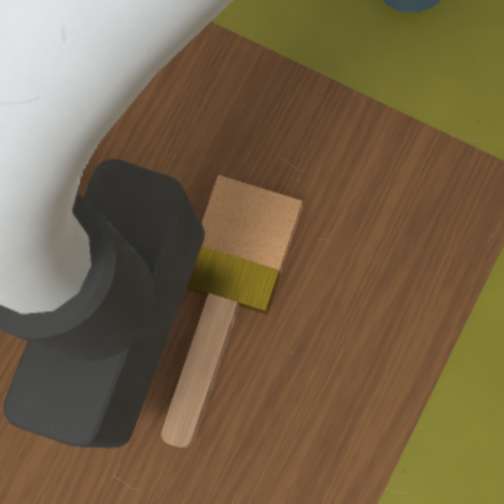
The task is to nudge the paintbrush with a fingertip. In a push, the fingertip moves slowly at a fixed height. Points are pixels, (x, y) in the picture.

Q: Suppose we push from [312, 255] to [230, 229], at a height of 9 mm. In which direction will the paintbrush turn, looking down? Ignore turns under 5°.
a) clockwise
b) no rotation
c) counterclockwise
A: c
